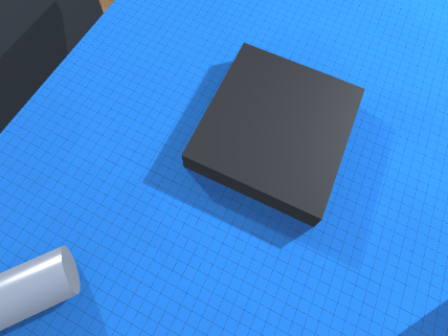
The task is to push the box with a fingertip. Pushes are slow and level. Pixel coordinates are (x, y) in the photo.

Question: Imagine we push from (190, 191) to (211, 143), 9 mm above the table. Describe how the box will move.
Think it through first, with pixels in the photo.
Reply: In the photo, it goes mostly up.
The center of mass is at (276, 127).
The push's line passes left of the center of mass.
Pushing up, left of the center of mass, turns it clockwise.
Answer: It slides, and turns clockwise by about 15° (seen from above).
